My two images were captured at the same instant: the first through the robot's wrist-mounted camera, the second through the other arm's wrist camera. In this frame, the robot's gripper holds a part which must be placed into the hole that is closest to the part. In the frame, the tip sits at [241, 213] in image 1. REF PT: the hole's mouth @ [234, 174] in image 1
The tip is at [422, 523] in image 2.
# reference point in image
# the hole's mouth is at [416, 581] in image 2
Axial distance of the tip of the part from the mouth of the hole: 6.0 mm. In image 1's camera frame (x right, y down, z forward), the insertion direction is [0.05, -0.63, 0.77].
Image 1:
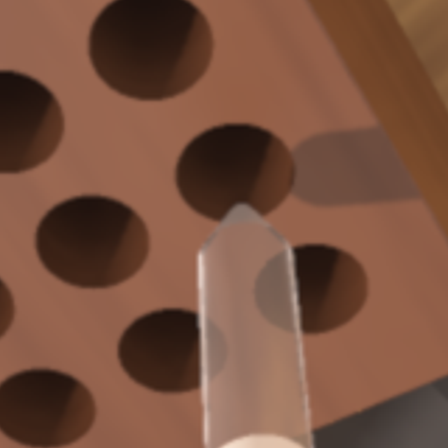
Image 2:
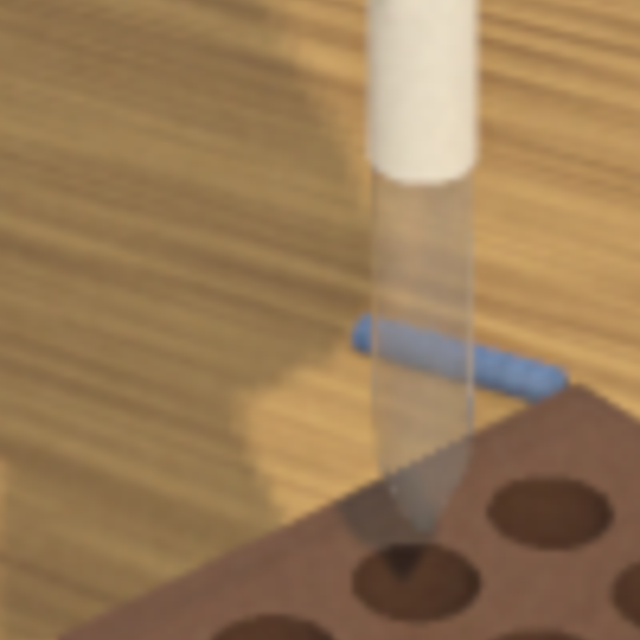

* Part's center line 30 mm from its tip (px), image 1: [256, 418]
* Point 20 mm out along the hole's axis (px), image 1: [241, 296]
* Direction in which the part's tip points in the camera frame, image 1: [0.04, -0.63, 0.77]
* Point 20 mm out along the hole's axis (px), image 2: [417, 396]
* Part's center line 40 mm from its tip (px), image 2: [422, 125]
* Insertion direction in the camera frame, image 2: [0.01, 0.86, 0.51]
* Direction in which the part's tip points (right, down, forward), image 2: [0.02, 0.86, 0.51]
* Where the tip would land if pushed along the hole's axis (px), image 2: [421, 577]
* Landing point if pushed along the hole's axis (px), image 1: [239, 179]
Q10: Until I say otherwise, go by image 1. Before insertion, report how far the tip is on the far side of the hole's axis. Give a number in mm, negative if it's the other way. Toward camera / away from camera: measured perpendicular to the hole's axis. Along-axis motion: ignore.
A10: 1
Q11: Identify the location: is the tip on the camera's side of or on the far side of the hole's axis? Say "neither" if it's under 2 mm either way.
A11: neither
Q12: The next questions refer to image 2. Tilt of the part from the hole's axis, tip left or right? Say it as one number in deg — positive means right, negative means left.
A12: 0
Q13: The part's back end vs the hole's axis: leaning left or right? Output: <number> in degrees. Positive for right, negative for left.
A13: 0
